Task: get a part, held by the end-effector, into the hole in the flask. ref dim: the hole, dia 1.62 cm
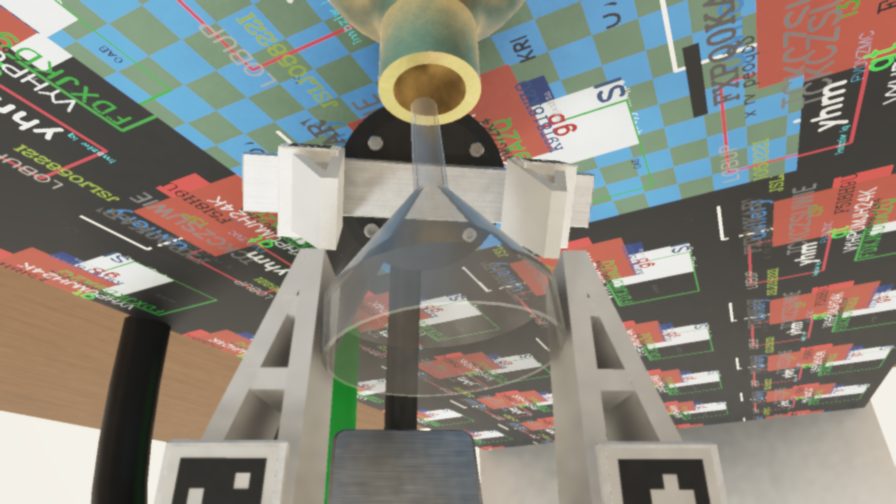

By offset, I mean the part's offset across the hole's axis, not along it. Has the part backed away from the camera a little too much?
Yes

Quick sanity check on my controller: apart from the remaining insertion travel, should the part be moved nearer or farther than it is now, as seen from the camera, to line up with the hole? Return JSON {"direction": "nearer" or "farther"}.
{"direction": "nearer"}

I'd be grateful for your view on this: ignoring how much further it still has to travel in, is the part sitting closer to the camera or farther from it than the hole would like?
farther

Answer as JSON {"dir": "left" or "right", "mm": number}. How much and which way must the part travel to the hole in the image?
{"dir": "right", "mm": 1}

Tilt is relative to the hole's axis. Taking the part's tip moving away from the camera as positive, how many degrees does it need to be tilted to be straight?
-3°

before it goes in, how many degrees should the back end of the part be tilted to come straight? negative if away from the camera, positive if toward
-3°

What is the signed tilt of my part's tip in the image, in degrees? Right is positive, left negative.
-3°

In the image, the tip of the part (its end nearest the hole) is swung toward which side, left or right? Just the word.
left

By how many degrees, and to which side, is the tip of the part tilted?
3° to the left
